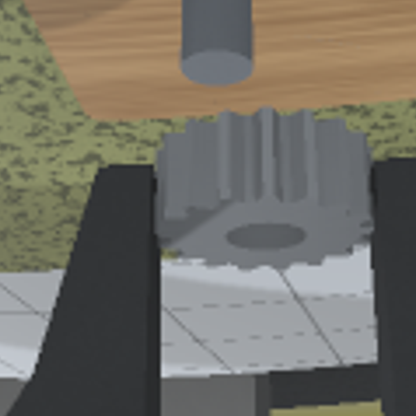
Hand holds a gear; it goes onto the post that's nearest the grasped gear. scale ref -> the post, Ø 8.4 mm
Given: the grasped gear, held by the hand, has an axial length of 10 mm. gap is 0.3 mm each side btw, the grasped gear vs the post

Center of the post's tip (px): (217, 68)
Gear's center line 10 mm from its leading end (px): (266, 235)
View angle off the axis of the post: 61°
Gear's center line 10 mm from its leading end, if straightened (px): (266, 235)
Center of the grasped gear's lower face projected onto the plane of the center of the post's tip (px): (261, 84)

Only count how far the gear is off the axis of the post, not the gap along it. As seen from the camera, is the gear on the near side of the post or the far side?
far

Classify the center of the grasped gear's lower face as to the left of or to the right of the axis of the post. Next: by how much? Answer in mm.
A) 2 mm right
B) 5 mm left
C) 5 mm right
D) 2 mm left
C

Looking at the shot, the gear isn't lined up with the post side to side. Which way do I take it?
Left
